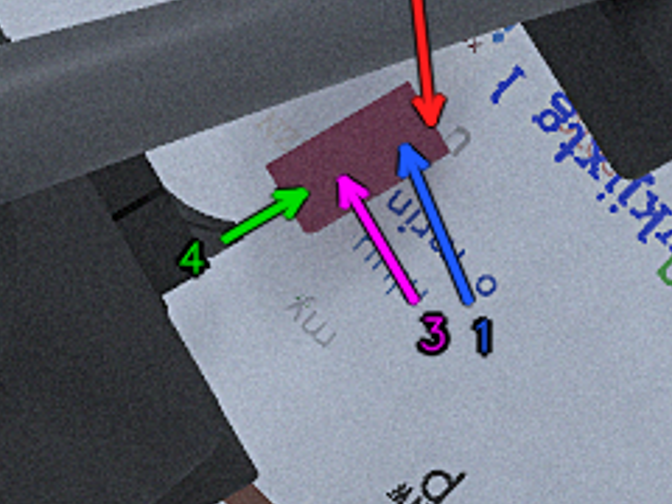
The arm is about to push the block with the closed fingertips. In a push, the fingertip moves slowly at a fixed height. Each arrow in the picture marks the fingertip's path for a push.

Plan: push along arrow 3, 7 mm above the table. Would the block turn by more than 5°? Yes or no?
Yes
